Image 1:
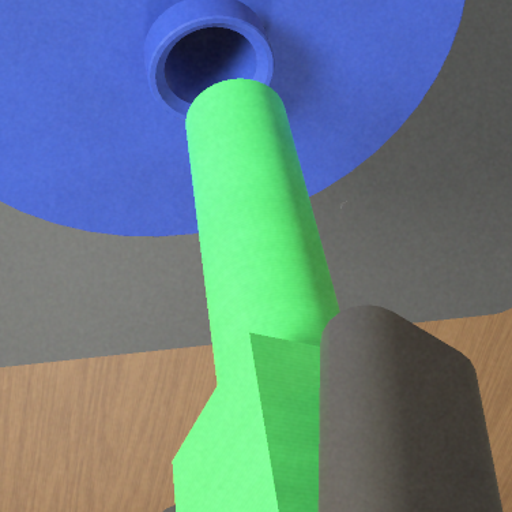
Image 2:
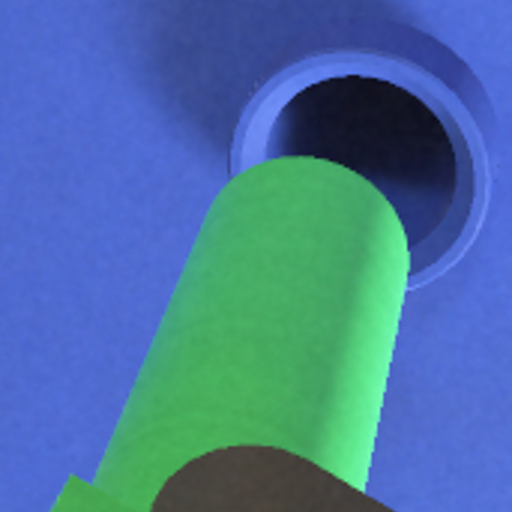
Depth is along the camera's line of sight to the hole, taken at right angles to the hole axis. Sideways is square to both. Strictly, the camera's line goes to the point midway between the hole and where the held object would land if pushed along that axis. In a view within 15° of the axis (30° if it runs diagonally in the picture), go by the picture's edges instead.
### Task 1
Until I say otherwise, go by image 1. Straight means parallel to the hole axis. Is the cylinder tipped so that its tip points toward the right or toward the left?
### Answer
Its tip points toward the right.
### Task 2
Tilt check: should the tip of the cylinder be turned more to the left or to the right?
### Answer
left
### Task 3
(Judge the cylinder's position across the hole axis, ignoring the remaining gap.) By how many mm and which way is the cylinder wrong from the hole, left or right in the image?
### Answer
1.9 mm right
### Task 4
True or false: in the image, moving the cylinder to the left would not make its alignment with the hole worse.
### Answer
True
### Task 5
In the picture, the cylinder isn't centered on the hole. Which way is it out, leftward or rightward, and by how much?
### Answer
Rightward, 1.9 mm
